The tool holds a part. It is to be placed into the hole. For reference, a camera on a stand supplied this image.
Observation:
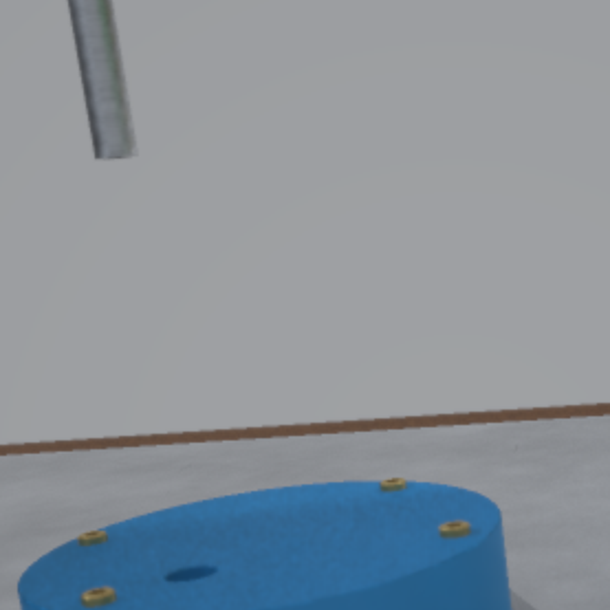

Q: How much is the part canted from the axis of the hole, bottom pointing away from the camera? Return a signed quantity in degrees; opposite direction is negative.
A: 0
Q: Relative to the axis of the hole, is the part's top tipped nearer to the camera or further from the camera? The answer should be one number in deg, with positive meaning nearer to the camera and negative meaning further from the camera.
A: 0
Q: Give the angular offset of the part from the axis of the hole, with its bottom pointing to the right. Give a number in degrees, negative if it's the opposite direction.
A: 0
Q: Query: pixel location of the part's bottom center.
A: [117, 157]
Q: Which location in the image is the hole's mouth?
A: [190, 573]
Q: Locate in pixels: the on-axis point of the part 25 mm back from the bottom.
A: [92, 14]
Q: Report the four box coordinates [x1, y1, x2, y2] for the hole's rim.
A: [164, 565, 216, 581]
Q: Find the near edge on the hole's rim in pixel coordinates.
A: [192, 579]
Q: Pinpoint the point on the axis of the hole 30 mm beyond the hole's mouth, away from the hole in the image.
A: [165, 425]
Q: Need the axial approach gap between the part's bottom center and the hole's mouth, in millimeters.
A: 80.6 mm
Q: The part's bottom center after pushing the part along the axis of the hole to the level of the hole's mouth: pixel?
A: [188, 573]
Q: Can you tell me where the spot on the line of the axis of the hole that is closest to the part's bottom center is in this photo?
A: [120, 157]
